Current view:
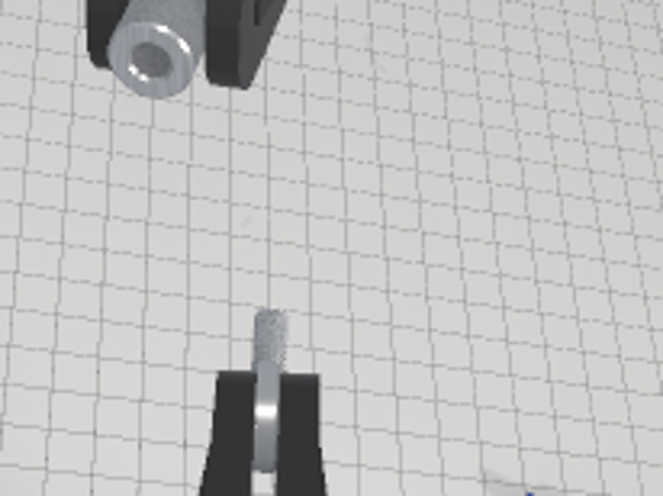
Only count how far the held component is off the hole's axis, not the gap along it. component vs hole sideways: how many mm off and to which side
23.2 mm, right
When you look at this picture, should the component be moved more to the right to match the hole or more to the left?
left
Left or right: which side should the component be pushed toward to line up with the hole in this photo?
left
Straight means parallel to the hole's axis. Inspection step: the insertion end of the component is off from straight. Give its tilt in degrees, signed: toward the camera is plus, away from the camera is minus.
-4°
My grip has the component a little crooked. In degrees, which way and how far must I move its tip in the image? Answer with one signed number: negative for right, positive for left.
-10°
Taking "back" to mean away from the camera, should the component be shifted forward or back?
forward
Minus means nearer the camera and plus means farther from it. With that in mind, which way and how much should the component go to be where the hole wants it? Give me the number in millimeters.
-18.4 mm
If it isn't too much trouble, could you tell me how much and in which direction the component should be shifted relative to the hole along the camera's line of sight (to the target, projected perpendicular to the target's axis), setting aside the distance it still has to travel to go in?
18.4 mm toward the camera
